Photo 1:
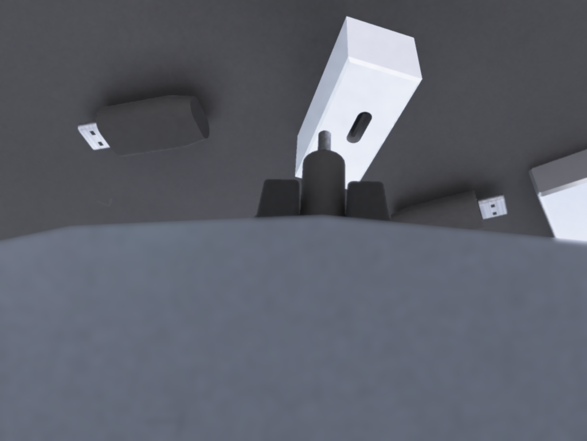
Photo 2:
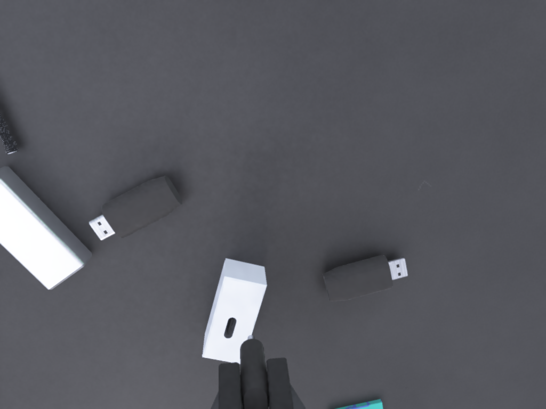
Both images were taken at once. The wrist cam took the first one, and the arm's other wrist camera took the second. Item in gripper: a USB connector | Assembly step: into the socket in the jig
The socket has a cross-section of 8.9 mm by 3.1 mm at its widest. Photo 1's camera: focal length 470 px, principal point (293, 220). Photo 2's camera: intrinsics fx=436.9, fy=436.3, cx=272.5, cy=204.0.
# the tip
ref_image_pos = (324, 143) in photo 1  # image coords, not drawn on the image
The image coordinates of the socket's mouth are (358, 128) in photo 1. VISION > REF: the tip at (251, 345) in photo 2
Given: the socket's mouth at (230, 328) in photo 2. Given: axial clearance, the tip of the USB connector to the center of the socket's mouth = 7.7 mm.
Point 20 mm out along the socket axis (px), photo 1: (363, 199)
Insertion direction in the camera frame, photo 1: [0.05, -0.78, 0.62]
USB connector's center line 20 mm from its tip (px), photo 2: (254, 380)
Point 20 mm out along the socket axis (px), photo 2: (229, 365)
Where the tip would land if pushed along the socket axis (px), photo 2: (250, 332)
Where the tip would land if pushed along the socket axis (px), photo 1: (324, 118)

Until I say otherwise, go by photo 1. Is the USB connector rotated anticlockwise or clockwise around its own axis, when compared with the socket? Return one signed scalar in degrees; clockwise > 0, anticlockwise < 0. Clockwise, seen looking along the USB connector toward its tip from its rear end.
-18

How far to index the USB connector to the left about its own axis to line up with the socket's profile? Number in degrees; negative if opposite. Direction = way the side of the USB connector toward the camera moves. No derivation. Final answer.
-18

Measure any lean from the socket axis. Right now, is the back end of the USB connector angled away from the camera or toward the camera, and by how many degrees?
Away from the camera, 6 degrees

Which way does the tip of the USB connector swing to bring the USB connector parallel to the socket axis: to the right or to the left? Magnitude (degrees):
1° left

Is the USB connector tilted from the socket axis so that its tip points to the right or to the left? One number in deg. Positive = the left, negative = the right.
-1

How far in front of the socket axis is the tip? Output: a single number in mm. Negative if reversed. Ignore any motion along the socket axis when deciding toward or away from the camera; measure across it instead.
3

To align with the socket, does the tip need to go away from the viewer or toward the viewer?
Away
